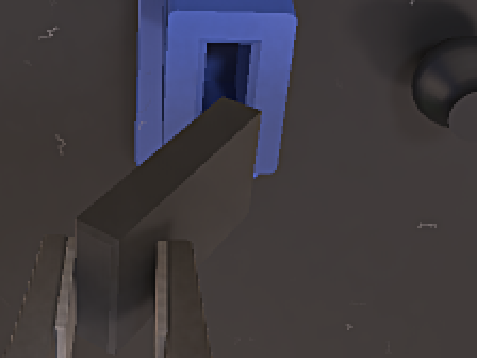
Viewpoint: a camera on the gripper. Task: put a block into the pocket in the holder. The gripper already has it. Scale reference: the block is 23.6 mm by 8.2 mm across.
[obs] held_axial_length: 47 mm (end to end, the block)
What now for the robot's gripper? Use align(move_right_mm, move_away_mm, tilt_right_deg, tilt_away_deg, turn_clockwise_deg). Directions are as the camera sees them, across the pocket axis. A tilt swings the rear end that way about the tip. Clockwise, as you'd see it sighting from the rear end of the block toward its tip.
align(-1.3, 0.9, 31, 10, 0)

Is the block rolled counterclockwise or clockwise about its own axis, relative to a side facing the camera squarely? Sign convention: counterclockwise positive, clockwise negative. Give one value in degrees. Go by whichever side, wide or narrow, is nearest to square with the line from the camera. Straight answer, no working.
32
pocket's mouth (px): x=225, y=96
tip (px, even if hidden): x=237, y=154
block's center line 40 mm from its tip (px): x=117, y=267
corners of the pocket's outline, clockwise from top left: x=207, y=46, x=252, y=47, x=242, y=143, x=200, y=142
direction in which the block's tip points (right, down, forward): [0.59, -0.39, 0.71]

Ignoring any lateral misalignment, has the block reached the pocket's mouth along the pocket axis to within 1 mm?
no
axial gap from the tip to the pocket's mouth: 21 mm
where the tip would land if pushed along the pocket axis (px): x=231, y=92
